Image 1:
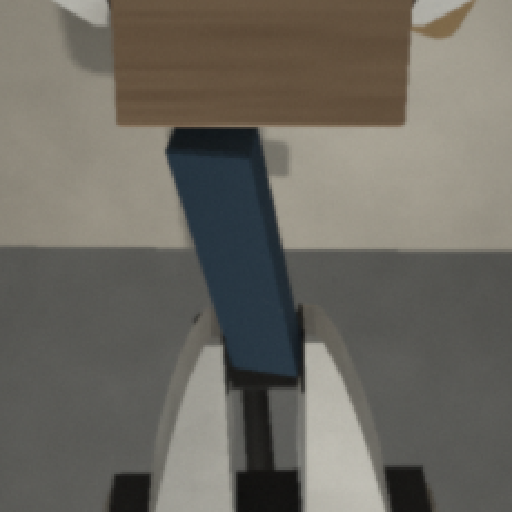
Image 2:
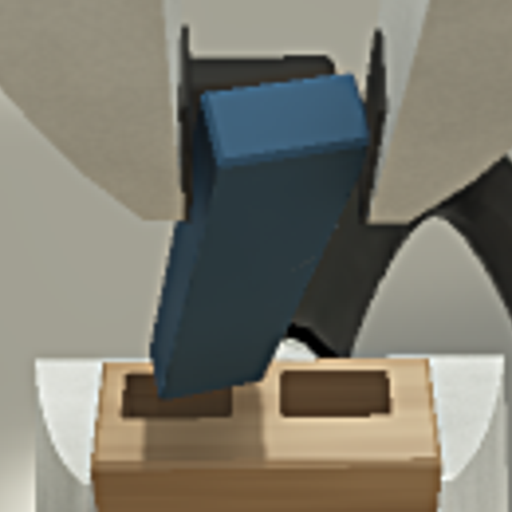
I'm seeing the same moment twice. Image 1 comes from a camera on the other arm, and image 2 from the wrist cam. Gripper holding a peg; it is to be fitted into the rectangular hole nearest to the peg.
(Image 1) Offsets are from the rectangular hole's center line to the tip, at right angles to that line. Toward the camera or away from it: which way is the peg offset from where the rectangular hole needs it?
Toward

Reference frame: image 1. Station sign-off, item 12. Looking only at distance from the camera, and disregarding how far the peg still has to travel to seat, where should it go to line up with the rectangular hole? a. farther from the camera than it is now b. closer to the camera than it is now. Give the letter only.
a

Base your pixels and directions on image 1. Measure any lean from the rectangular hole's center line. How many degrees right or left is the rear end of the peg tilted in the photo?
10° right.

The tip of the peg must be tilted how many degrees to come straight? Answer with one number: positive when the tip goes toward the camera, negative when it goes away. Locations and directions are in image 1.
-22°

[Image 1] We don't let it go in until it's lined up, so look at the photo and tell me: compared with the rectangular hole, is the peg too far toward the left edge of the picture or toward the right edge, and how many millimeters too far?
Toward the right edge, 5 mm

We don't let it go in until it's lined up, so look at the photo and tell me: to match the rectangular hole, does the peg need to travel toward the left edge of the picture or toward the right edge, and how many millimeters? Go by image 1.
Toward the left edge, 5 mm

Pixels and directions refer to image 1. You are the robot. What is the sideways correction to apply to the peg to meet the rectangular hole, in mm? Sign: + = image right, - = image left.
-5 mm
